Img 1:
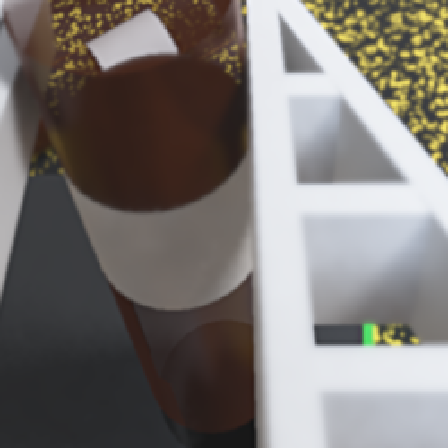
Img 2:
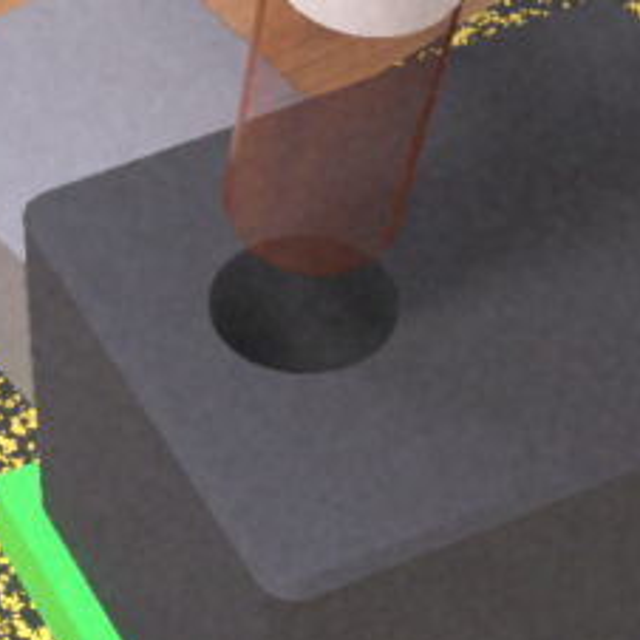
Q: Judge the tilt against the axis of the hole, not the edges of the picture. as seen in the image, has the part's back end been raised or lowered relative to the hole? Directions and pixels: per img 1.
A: it's been raised.

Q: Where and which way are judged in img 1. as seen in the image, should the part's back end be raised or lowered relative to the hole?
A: it should be lowered.
